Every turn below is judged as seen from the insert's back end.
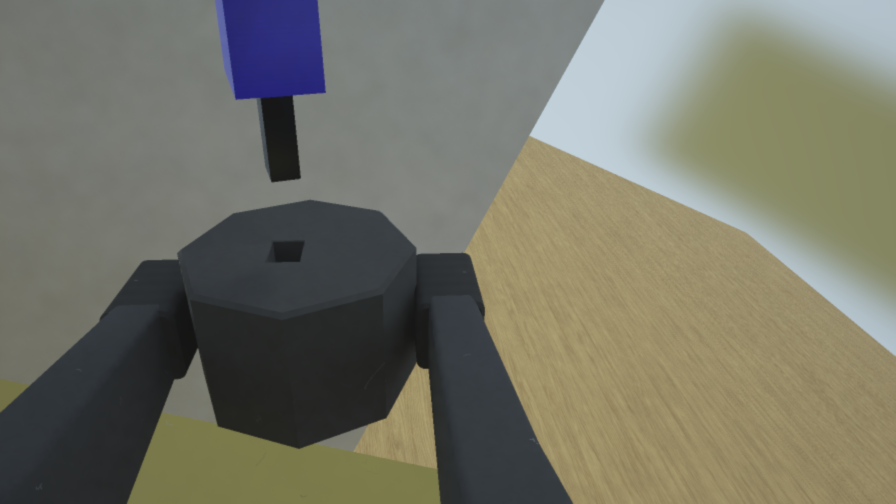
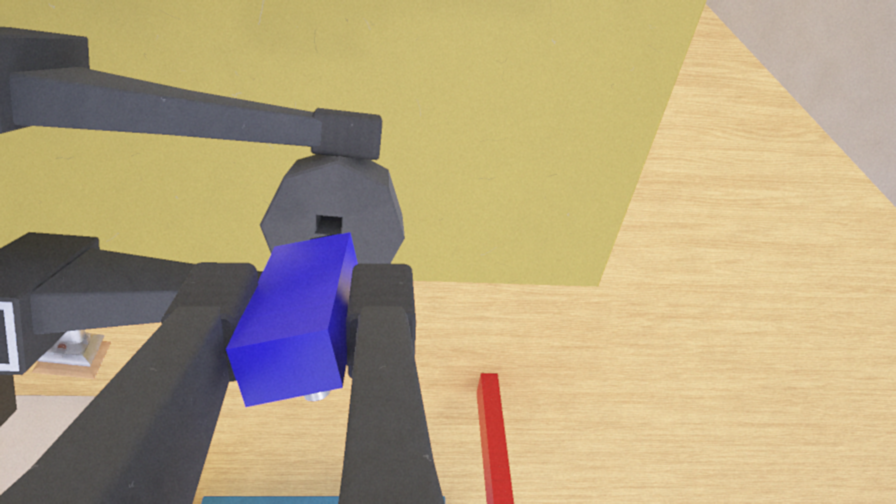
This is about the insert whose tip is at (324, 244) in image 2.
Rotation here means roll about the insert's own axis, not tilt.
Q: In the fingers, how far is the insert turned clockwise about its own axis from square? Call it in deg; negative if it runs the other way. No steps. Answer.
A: -12
